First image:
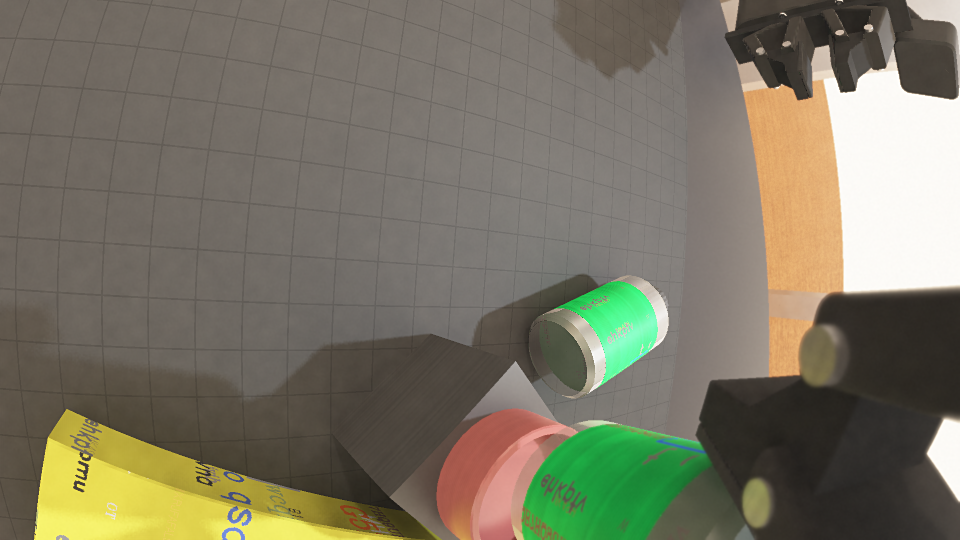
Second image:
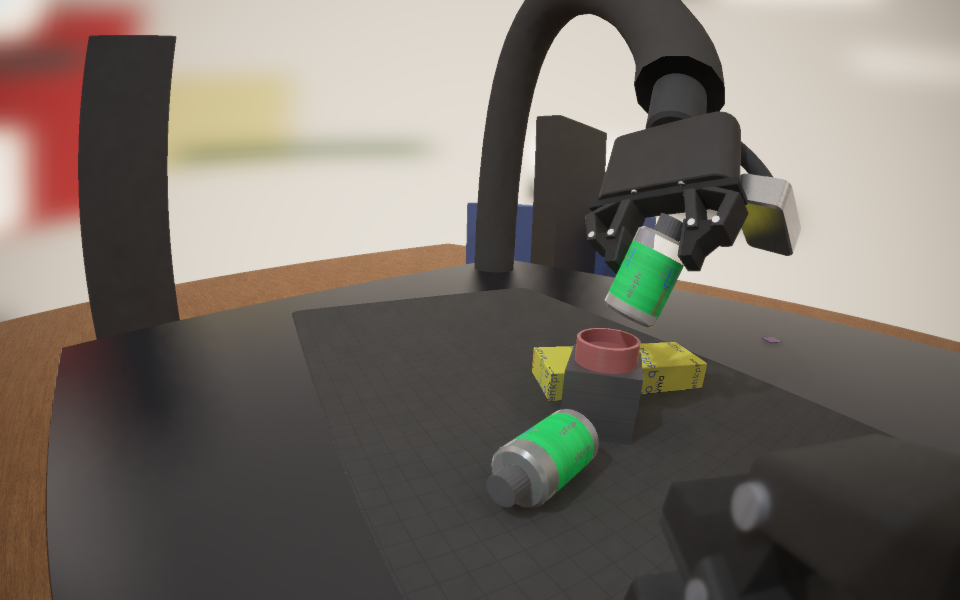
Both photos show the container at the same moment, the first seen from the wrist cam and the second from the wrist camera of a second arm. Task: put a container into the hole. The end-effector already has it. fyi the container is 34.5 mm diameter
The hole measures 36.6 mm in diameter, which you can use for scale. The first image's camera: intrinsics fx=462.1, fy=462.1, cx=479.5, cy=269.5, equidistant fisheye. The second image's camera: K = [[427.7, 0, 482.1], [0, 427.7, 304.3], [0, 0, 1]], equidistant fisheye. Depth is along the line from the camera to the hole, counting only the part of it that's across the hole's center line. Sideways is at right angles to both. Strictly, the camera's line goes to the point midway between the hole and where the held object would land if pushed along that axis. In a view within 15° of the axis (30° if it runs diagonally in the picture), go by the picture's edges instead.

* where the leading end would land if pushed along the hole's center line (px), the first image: (530, 468)
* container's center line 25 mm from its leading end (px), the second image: (646, 278)
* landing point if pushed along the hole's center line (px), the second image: (624, 341)
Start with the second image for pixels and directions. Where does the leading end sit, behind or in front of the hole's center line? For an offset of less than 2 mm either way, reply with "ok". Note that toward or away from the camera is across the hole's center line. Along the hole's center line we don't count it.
in front
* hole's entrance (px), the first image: (538, 500)
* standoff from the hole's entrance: 17.0 mm
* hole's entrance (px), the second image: (609, 338)
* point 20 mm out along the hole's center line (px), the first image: (597, 533)
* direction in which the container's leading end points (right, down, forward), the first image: [-0.29, 0.15, 0.95]
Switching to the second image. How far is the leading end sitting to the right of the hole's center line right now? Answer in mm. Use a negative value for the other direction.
10.1
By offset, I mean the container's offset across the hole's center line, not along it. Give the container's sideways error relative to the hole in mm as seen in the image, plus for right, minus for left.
+10.1 mm
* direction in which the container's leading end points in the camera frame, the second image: [-0.39, 0.89, 0.24]
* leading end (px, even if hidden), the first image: (582, 495)
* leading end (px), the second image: (628, 315)
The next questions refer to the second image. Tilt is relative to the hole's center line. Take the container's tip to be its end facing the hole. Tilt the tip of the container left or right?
Right
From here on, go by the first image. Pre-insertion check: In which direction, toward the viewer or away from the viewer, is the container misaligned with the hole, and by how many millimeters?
Toward the viewer, 9.0 mm
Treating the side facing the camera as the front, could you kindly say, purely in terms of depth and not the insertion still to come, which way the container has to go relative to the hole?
Toward the back
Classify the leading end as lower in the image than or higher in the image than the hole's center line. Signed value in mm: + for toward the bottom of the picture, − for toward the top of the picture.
-5.9
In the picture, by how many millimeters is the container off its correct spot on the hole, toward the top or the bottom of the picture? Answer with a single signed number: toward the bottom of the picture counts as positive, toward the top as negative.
-5.9 mm
